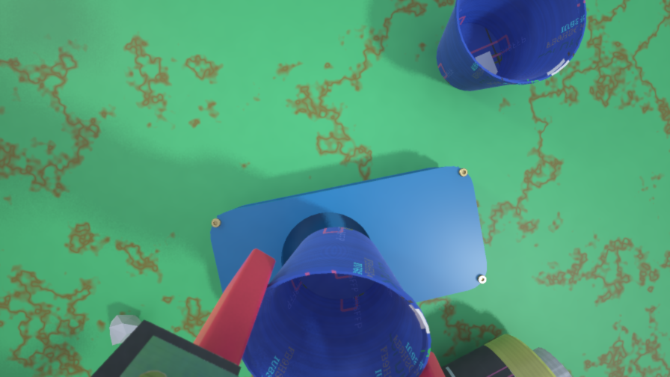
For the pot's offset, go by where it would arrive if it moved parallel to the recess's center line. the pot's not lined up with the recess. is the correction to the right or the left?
to the left
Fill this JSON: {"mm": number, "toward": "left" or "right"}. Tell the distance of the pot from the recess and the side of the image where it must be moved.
{"mm": 5.0, "toward": "left"}
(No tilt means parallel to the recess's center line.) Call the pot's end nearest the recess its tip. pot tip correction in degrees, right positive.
-7
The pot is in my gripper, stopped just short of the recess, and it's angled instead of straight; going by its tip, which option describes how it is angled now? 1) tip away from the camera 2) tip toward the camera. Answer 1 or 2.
2
